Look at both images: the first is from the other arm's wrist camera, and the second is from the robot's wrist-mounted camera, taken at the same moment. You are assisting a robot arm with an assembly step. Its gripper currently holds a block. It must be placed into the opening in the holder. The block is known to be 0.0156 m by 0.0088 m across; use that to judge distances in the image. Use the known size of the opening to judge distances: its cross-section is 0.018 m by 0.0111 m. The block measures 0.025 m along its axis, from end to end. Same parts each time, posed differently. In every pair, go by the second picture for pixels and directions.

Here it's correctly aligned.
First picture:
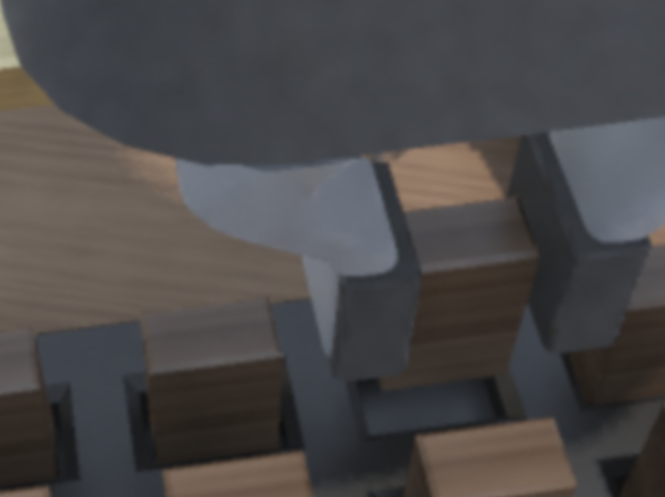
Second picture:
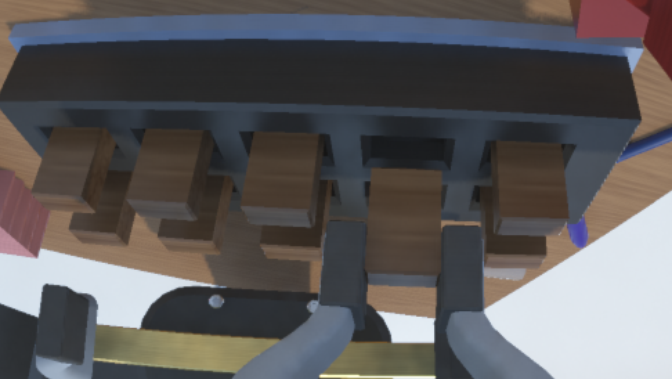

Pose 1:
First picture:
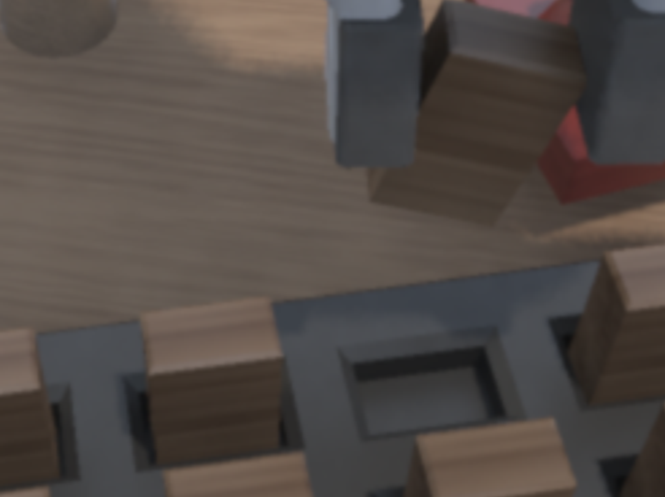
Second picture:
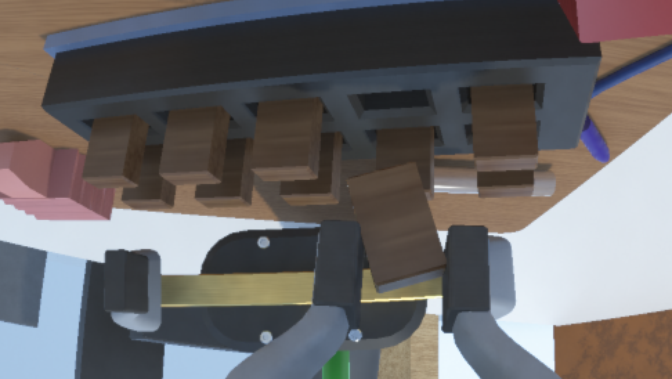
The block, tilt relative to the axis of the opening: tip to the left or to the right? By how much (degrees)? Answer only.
Left, 16°
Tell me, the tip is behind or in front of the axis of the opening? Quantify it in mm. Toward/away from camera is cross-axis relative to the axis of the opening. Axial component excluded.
In front, 11.8 mm
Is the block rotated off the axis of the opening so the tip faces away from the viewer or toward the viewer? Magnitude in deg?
Away, 4°
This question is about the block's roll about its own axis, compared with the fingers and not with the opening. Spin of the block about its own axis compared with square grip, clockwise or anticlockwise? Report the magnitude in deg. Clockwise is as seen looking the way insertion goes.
0°
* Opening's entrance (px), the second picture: (393, 105)
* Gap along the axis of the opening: 24.2 mm

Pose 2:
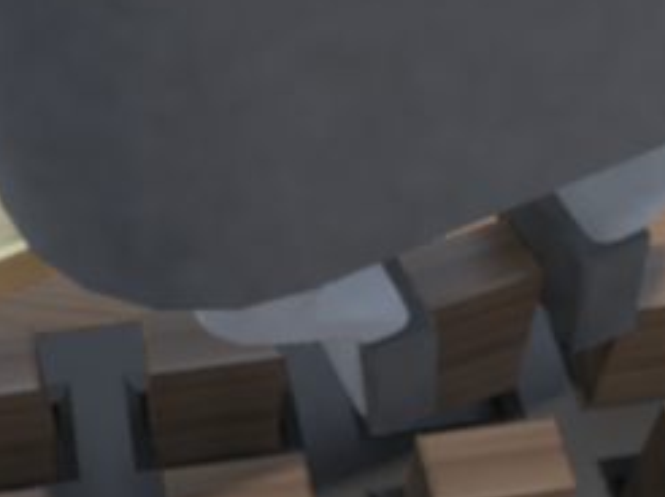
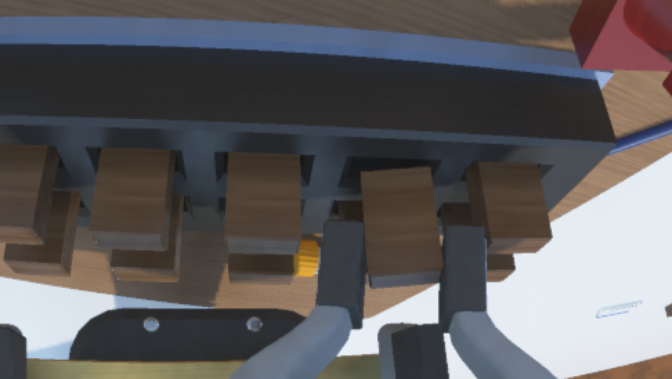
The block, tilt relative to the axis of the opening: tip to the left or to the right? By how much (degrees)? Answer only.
0°
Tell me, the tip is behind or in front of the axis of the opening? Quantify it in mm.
Behind, 1.0 mm
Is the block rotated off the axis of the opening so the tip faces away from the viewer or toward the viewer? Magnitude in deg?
Away, 2°
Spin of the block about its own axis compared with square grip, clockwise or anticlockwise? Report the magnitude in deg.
0°
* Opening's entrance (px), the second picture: (388, 174)
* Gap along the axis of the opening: 0.3 mm

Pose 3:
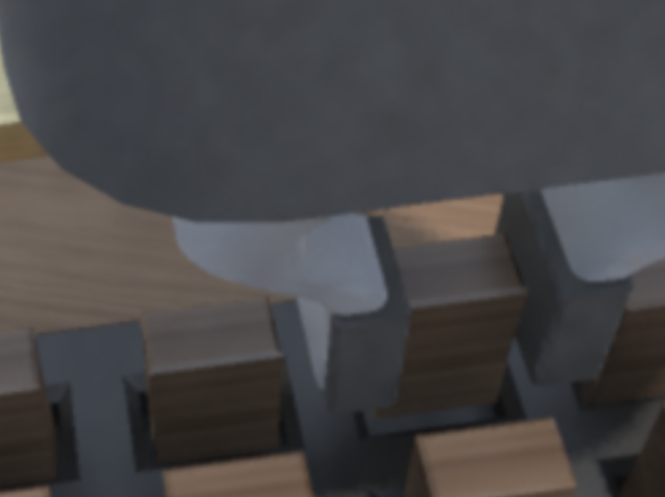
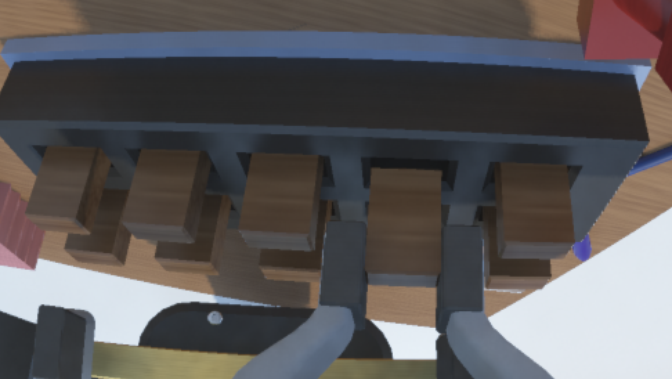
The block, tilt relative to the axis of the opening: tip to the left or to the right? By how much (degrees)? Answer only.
0°
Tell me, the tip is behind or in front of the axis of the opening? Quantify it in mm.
Behind, 0.5 mm
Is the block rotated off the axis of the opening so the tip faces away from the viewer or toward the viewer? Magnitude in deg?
0°
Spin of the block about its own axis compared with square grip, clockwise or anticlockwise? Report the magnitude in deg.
0°
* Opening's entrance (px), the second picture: (409, 175)
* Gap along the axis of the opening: 0.2 mm
